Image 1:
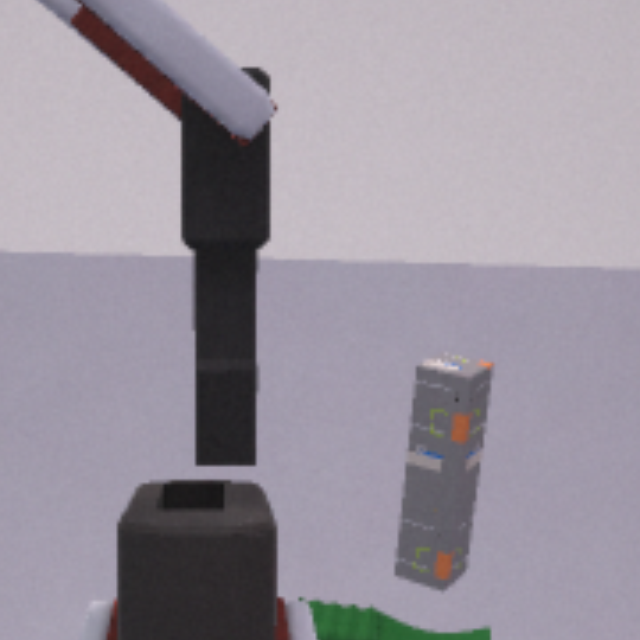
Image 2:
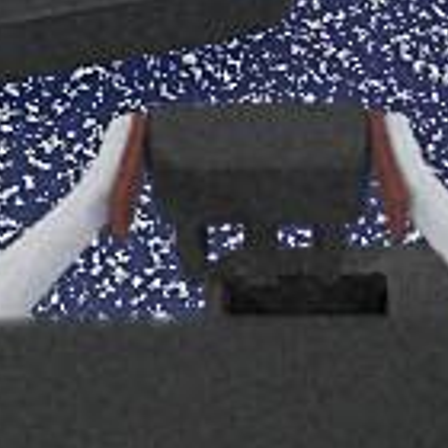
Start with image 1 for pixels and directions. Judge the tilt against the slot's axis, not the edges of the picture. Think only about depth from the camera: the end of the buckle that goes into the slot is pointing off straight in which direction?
Away from the camera
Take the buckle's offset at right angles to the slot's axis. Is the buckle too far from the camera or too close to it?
Too far from the camera, by 7.2 mm.
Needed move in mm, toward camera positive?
7.2 mm
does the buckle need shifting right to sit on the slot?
no
